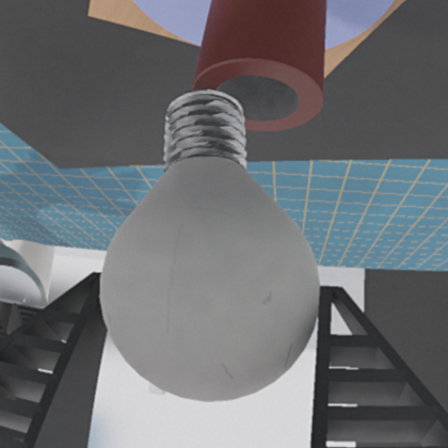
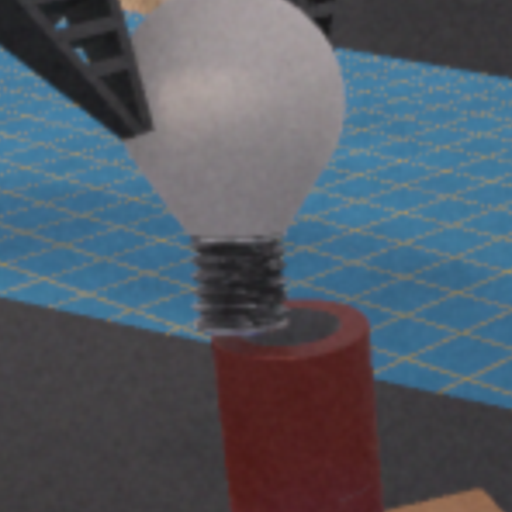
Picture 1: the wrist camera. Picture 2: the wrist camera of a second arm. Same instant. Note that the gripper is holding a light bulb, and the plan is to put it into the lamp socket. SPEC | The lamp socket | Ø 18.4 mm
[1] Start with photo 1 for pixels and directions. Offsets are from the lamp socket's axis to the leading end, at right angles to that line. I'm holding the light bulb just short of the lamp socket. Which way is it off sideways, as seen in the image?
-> Left.
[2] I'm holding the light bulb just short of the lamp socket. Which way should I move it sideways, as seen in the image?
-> Right.
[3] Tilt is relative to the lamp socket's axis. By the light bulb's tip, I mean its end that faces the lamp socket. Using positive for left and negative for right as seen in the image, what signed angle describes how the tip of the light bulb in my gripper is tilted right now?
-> 8°
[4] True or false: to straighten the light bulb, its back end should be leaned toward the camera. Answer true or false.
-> false
